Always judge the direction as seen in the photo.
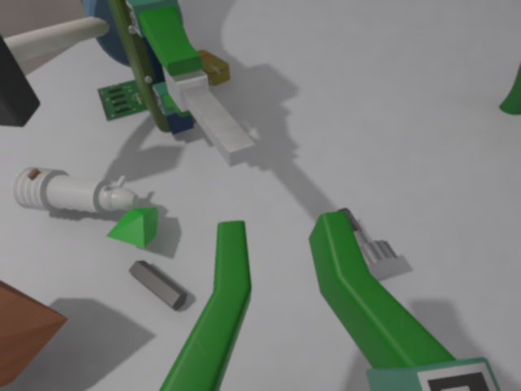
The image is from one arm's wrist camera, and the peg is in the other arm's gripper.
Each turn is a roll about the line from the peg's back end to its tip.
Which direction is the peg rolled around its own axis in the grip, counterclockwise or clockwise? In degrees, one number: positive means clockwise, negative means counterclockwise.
3
